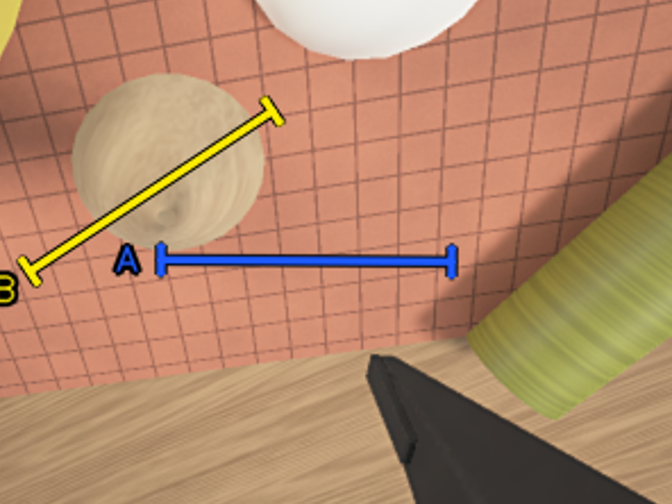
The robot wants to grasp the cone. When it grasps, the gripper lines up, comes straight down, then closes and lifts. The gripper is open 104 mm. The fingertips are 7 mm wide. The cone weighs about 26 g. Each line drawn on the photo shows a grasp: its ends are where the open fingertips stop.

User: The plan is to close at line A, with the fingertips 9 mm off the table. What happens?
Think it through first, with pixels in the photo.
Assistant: Open fingertips: [161, 259] and [451, 261]
Way in: clear.
Between the pads: nothing. They close 3 mm to the side of it.
Answer: The fingers miss it, and close on air.
